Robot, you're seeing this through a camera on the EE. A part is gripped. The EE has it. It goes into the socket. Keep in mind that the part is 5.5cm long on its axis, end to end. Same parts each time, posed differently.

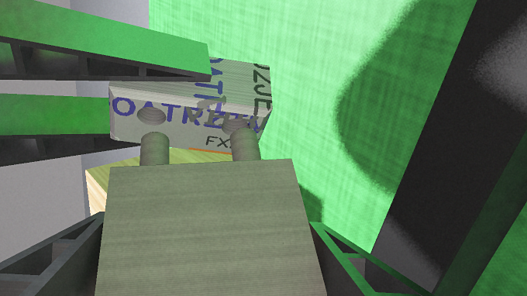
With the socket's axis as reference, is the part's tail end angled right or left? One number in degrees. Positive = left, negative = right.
-7

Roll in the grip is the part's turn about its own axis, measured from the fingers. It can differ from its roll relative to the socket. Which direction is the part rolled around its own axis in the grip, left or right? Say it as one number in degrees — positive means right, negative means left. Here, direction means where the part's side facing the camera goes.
0

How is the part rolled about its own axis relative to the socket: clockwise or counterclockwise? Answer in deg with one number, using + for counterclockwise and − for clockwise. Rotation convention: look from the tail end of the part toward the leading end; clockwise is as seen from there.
+7

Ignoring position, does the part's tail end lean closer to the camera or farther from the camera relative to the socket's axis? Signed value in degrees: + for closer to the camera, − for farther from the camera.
+2
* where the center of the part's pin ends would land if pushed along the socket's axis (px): (200, 121)
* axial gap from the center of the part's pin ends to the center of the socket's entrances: 6.3 mm

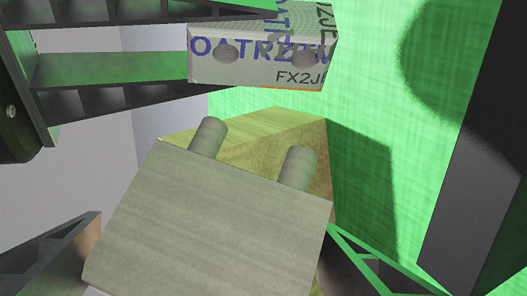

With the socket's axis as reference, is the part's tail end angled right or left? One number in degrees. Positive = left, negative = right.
+20

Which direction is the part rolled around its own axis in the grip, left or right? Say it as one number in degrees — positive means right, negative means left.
-6

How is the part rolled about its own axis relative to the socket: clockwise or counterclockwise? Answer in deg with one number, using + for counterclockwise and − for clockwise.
+4

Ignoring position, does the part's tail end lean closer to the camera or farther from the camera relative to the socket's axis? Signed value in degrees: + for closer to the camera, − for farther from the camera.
-5
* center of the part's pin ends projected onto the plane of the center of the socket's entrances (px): (257, 62)
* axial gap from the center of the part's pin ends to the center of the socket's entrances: 33.9 mm

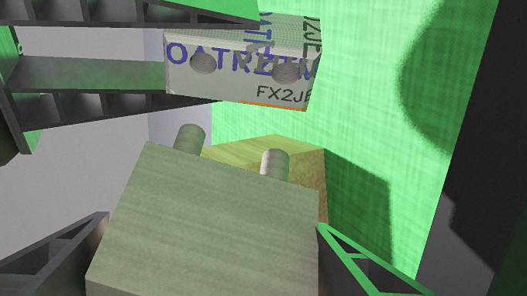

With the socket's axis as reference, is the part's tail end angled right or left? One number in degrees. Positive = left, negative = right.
+3

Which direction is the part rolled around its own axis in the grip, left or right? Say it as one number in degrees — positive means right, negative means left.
+9

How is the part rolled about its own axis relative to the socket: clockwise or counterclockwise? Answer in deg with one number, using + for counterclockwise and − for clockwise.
-9

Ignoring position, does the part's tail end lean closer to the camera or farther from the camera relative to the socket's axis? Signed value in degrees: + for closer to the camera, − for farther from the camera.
+1
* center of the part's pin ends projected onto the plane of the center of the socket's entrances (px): (241, 100)
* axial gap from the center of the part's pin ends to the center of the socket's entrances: 20.9 mm

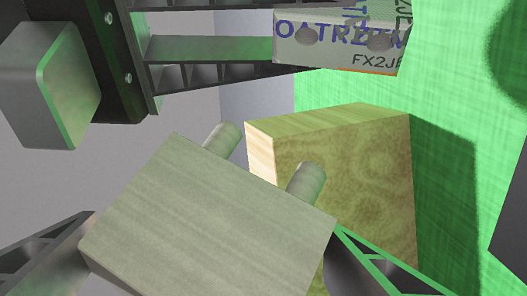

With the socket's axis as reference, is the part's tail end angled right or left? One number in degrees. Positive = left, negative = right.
+16

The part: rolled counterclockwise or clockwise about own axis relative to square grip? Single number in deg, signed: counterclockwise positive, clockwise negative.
0

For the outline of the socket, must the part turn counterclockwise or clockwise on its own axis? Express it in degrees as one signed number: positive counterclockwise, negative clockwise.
+7
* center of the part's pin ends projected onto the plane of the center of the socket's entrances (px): (295, 32)
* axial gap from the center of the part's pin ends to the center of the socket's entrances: 59.7 mm

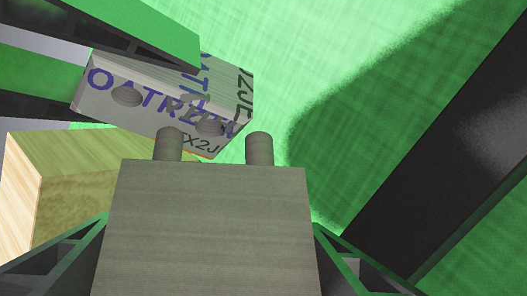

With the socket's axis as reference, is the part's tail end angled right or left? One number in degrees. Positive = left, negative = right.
-2

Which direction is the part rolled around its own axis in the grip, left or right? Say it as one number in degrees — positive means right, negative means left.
0

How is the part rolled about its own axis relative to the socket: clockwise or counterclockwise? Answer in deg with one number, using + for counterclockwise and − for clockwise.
+26
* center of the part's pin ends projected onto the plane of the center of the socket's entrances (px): (215, 130)
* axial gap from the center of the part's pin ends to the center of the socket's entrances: 2.4 mm

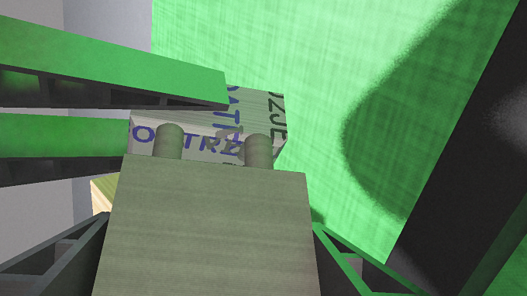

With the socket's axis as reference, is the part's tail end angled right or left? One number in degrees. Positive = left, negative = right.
0

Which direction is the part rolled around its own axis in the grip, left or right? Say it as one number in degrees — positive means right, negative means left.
+6

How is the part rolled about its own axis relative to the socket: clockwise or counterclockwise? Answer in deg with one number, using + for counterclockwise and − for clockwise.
+4

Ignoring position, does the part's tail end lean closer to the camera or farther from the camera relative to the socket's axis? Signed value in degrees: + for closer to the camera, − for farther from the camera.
0
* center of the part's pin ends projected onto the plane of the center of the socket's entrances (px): (214, 130)
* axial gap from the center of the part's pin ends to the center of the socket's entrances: 1.8 mm

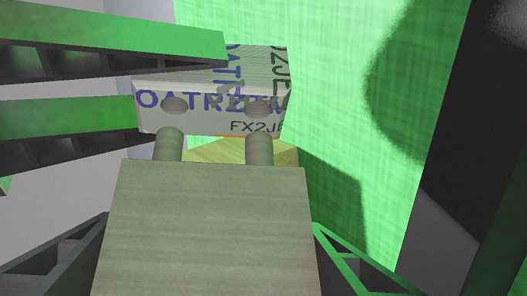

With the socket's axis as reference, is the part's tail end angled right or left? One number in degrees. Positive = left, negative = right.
0

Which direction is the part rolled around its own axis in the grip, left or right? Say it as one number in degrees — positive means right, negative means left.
0

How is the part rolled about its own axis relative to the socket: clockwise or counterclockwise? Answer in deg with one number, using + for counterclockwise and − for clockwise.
0

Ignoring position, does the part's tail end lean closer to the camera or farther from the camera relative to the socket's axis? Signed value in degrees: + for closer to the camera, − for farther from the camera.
0
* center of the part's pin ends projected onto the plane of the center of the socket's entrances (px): (215, 108)
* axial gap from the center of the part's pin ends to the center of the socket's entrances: 11.7 mm

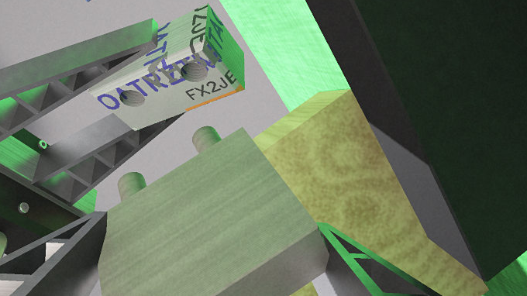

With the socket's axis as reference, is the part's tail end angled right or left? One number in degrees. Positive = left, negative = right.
-19

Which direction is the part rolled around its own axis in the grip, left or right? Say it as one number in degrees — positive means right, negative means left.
-27

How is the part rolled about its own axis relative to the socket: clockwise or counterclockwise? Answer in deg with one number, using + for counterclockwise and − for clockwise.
-10

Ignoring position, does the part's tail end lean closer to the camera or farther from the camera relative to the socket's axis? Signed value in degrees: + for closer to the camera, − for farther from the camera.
+21
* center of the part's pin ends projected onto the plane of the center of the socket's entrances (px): (176, 99)
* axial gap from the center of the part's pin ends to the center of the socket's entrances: 26.3 mm
